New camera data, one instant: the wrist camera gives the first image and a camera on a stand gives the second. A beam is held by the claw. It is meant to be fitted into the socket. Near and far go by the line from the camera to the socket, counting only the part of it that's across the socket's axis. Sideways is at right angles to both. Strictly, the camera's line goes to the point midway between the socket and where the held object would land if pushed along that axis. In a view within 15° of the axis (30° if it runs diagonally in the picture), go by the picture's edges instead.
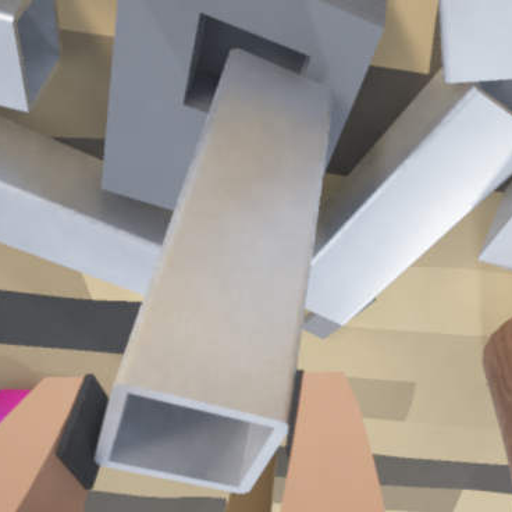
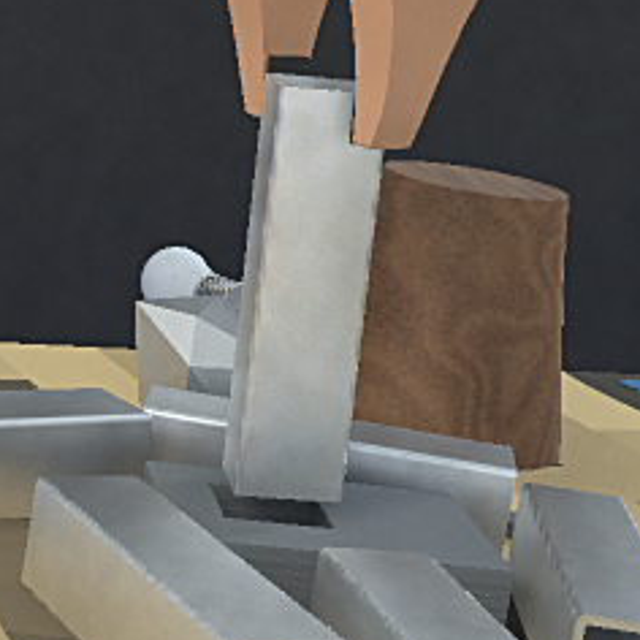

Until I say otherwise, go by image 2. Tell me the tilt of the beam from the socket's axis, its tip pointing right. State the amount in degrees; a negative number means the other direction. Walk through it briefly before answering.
Tip at [281, 482]
50 mm back along its center line: [301, 306]
If it were straight, that would be at [309, 307]
The difference has a component of 8.7 px left
At about 3.65 px/mm, that's 8.7 / 3.65 = 2.4 mm
Its tail end leans asin(2.4 / 50) = 3° that way, so its tip points right
=> 3
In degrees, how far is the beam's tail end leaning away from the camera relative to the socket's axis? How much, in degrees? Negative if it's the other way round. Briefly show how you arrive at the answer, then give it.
If it were straight, the beam would be seen about 74° from end-on
It's seen about 73° from end-on
Its tail end leans 74 - 73 = 1° closer to the camera, so its tip points farther from the camera
=> -1
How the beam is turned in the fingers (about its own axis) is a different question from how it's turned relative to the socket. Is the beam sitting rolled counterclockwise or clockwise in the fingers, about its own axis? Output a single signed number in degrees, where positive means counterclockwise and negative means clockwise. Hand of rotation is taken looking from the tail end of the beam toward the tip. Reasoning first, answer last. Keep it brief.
Across its tip, its midline runs from [227, 478] to [334, 486]
Square in the fingers, that would run from [236, 486] to [324, 478]
So it's rolled about 27° clockwise
=> -27
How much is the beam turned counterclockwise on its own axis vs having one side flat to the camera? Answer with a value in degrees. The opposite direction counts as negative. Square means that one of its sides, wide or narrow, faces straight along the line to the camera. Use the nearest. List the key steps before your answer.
Across its tip, its midline runs from [227, 478] to [334, 486]
Square to the camera, that would run from [227, 475] to [334, 488]
So it's rolled about 10° counterclockwise
=> 10
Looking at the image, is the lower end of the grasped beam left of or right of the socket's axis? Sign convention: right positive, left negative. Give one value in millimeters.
1.9
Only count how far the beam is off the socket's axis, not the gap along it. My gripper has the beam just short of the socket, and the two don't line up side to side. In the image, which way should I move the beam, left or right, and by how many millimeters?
Left, 1.9 mm
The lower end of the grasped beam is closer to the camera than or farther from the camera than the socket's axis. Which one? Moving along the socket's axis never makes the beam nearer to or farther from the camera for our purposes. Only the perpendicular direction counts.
Farther
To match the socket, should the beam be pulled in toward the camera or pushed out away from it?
Pulled in
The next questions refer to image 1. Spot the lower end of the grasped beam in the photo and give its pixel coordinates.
[269, 112]
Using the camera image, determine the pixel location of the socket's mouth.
[244, 81]
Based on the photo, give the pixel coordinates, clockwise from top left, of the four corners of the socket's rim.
[200, 12], [311, 56], [282, 140], [182, 104]
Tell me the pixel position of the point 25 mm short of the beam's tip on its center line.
[257, 163]
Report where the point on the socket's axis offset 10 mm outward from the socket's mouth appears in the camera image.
[238, 101]
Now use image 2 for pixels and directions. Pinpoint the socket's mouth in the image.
[270, 505]
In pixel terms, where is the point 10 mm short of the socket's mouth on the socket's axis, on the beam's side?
[276, 470]
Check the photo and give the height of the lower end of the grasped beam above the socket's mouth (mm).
4.3
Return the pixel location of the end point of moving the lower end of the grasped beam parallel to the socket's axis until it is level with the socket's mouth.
[278, 497]
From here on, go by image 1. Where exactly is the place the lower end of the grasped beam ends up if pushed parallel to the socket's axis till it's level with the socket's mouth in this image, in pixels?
[271, 103]
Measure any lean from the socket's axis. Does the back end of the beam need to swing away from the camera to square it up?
Yes
